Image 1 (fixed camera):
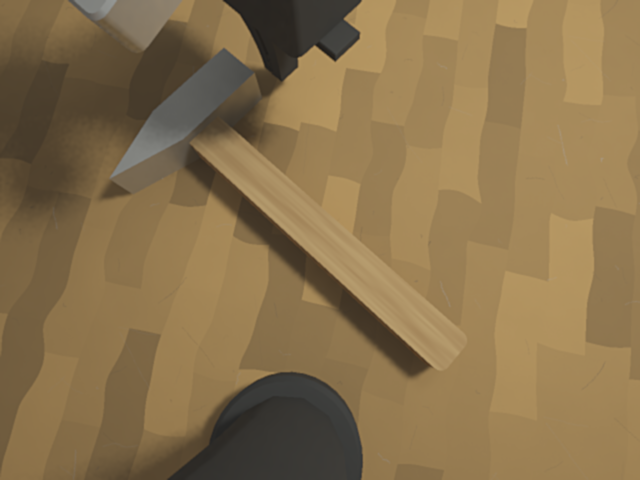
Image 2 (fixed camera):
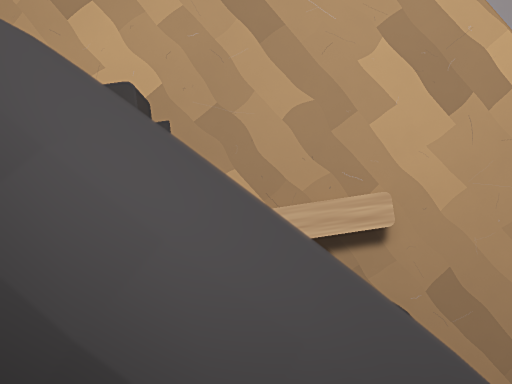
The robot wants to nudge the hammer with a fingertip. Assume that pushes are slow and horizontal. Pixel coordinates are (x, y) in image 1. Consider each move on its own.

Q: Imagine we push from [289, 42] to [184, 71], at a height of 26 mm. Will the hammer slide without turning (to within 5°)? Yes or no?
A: No

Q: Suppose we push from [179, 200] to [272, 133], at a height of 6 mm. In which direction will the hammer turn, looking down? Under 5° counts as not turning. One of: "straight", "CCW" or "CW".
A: CCW

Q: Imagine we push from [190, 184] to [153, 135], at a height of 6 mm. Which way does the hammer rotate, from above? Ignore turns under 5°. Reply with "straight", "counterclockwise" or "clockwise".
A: clockwise

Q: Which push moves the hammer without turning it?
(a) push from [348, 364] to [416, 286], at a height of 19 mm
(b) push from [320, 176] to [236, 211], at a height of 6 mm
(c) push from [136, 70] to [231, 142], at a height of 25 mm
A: (c)

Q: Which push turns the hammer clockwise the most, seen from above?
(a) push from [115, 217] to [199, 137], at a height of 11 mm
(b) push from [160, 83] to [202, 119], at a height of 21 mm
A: (a)

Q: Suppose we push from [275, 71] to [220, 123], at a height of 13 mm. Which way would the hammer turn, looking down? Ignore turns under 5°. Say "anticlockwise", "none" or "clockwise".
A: none
